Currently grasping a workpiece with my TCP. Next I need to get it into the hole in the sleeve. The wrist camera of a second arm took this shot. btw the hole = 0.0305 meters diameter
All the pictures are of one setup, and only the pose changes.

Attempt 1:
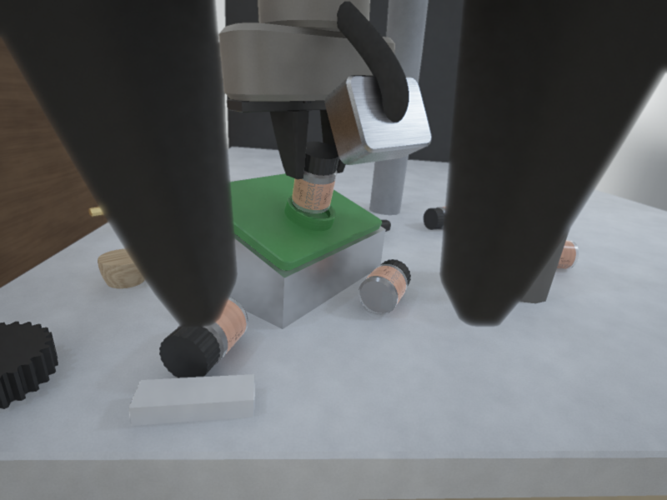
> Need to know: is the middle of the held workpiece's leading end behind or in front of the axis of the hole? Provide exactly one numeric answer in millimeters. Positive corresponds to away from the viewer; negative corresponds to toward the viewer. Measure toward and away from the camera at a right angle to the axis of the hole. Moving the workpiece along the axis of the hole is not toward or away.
-3.2
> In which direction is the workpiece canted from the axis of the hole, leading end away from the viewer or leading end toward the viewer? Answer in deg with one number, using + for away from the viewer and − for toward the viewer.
7
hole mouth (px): (312,206)
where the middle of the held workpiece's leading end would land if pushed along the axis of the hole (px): (309,207)

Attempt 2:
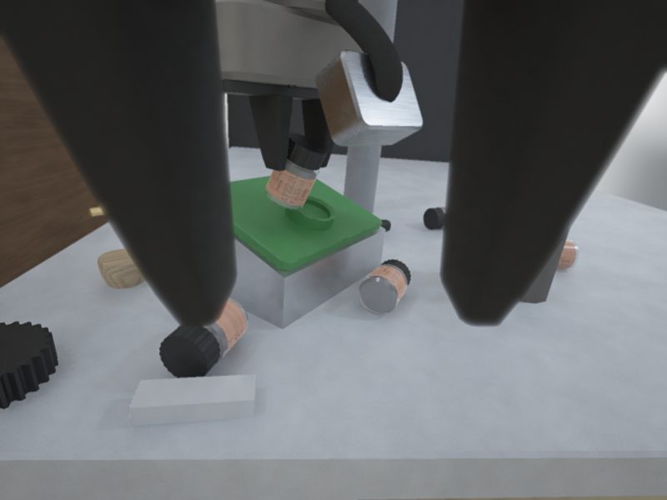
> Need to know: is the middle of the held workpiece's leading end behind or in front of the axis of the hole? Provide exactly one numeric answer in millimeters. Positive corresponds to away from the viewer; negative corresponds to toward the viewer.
-17.2
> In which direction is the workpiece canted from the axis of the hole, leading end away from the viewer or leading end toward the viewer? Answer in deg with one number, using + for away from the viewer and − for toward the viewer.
-1
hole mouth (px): (312,206)
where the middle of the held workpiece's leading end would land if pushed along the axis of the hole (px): (281,206)

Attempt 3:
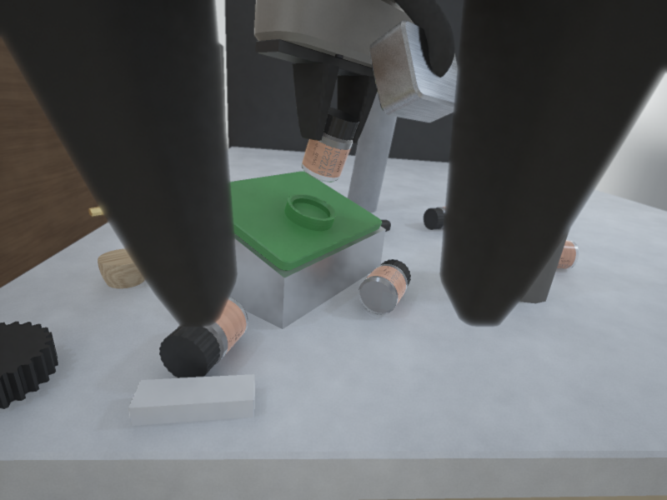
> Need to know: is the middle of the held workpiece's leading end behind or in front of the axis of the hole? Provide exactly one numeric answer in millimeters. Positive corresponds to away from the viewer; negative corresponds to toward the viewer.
-1.0
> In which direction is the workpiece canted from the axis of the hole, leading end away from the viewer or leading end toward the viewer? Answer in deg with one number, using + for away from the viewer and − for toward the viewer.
0
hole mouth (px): (312,206)
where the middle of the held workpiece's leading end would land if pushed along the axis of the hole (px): (308,205)
